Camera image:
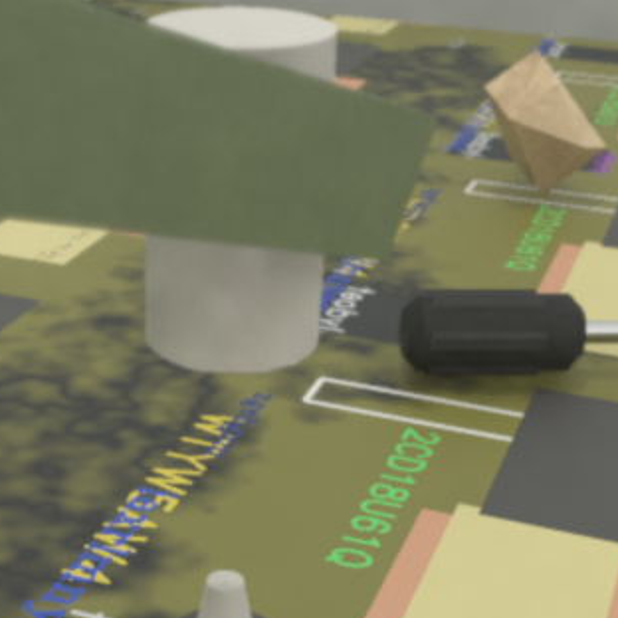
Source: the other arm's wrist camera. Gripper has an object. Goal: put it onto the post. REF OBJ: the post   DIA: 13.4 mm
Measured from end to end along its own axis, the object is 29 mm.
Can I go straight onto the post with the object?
Yes. It's lined up and straight, so guide it straight on.
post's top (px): (225,580)
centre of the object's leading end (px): (231,338)
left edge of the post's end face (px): (206,580)
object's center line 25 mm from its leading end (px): (238,77)
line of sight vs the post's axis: 56.1°
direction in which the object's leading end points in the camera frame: [-0.01, 0.87, 0.49]
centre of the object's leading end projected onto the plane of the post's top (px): (225,581)
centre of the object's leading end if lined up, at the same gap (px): (231,338)
